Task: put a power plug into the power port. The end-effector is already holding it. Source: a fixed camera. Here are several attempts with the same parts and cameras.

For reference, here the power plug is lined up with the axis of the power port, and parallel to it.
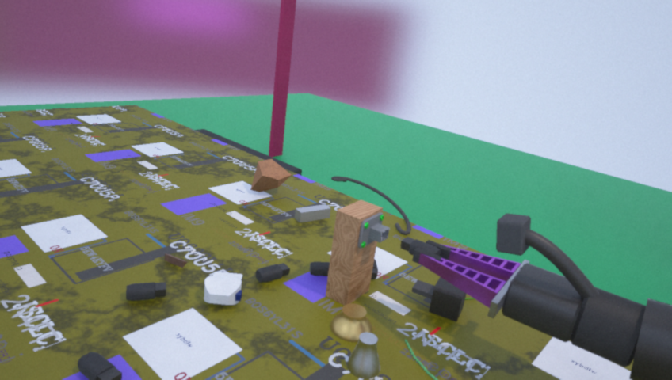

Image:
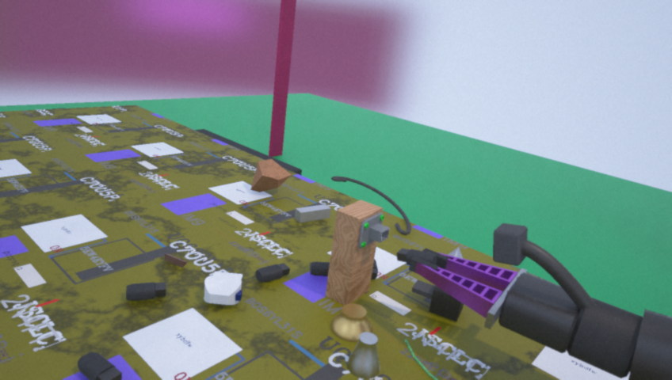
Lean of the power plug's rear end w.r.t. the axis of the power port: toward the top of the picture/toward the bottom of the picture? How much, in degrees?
11 degrees up
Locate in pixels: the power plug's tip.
(399, 254)
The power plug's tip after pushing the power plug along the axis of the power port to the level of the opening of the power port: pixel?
(380, 246)

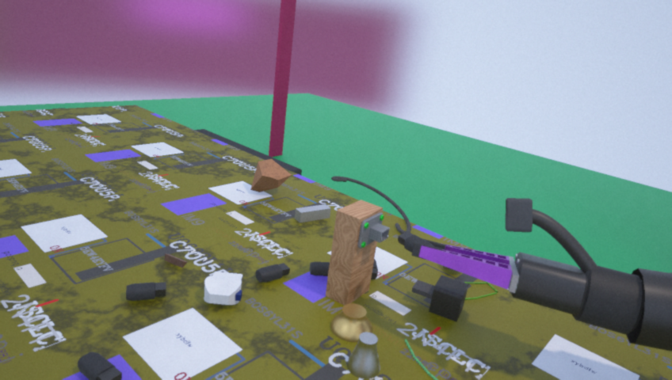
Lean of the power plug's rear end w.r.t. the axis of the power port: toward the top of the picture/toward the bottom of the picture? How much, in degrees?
7 degrees down
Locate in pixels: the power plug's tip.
(402, 237)
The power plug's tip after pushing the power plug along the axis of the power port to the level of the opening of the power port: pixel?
(385, 230)

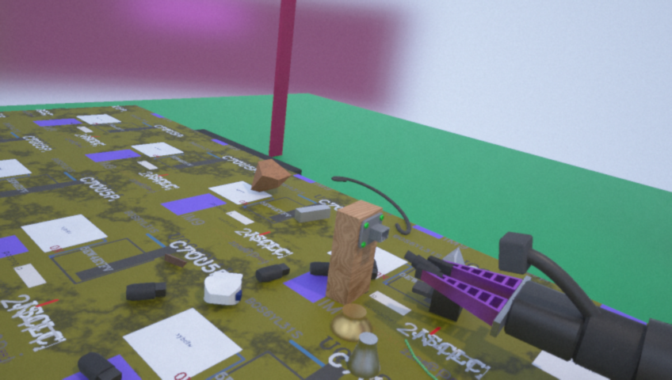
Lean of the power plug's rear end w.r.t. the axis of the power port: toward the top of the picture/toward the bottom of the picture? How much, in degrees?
12 degrees down
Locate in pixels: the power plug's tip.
(407, 254)
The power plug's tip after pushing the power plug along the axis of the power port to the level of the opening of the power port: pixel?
(383, 244)

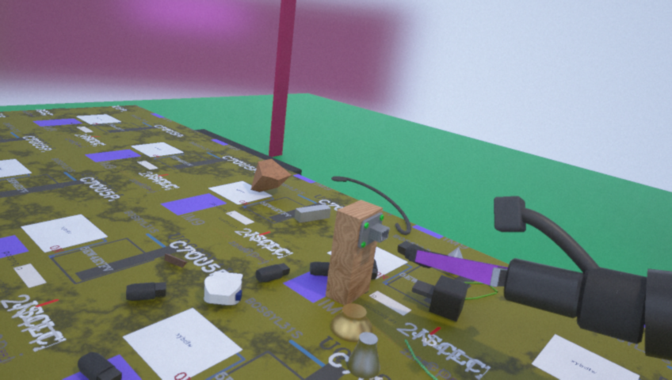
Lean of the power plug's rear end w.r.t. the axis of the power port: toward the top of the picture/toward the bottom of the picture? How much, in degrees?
4 degrees down
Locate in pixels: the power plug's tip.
(401, 246)
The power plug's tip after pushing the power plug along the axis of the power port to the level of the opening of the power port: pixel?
(382, 239)

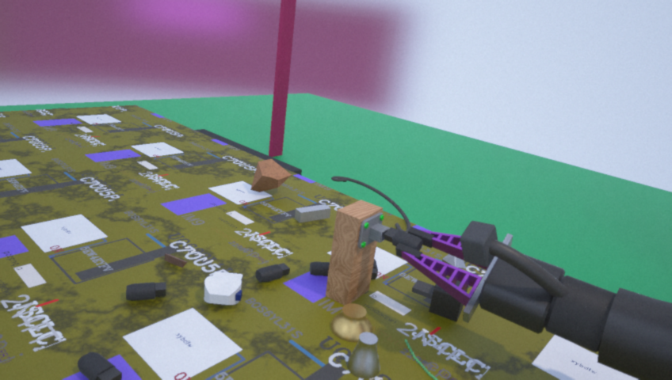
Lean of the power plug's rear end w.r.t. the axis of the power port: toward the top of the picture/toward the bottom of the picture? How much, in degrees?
0 degrees
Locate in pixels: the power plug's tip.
(387, 234)
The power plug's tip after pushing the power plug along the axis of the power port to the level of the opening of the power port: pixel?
(386, 233)

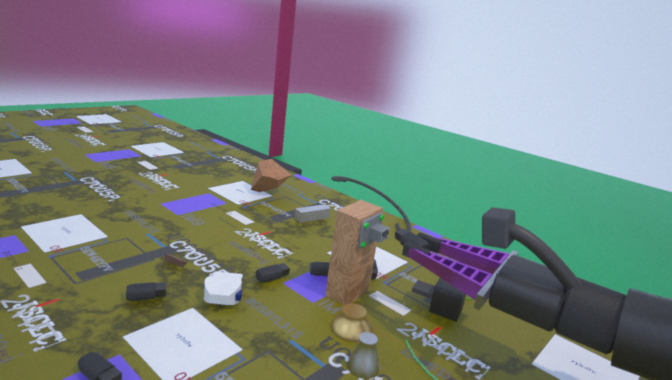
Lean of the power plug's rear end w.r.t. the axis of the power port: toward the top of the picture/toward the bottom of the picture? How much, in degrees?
9 degrees down
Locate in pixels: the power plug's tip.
(399, 233)
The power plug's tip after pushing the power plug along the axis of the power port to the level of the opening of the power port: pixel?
(391, 230)

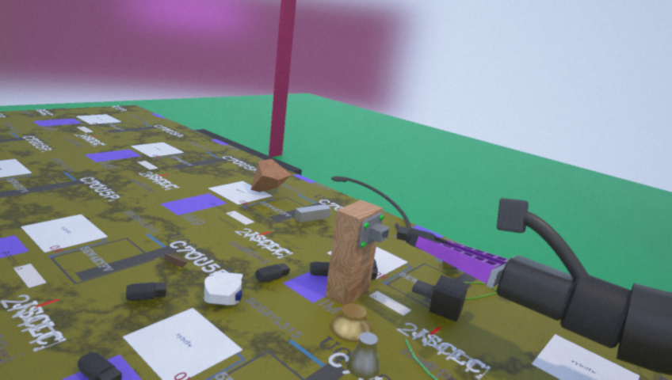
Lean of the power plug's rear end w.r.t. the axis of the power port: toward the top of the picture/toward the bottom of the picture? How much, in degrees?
8 degrees up
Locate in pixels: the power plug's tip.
(398, 232)
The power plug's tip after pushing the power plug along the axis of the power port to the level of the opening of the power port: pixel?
(389, 229)
